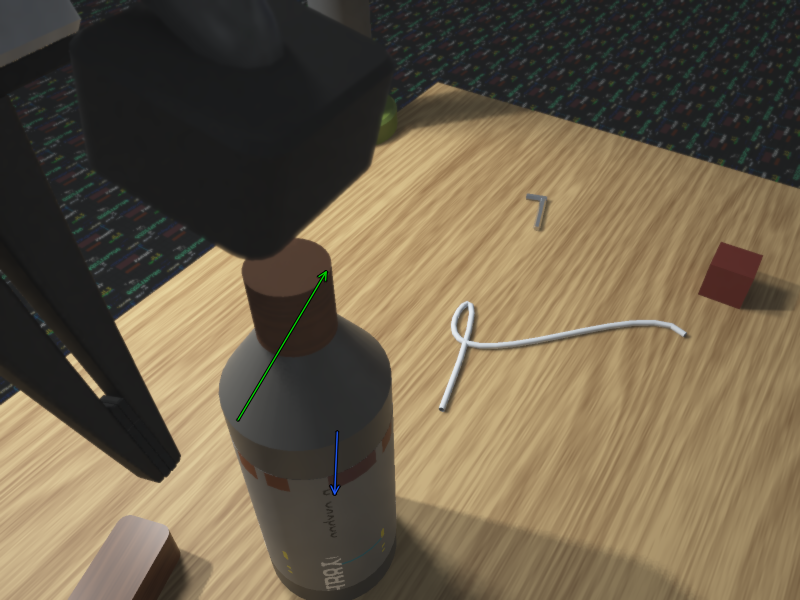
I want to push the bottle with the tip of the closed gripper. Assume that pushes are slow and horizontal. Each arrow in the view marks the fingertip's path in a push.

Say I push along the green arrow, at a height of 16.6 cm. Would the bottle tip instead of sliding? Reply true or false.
true
